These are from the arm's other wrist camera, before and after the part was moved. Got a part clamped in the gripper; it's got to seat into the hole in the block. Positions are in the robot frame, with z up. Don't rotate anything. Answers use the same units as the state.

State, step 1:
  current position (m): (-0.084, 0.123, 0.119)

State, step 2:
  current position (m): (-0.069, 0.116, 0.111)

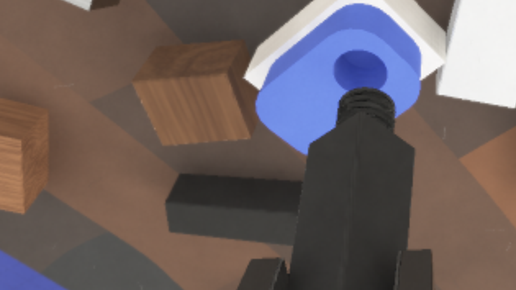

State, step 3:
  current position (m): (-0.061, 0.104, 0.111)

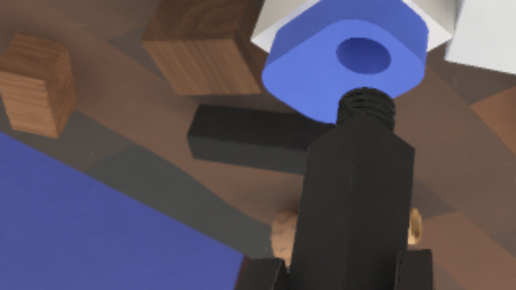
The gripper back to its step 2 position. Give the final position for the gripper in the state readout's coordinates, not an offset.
(-0.069, 0.116, 0.111)
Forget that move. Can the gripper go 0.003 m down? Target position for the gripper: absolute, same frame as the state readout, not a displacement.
(-0.061, 0.104, 0.108)
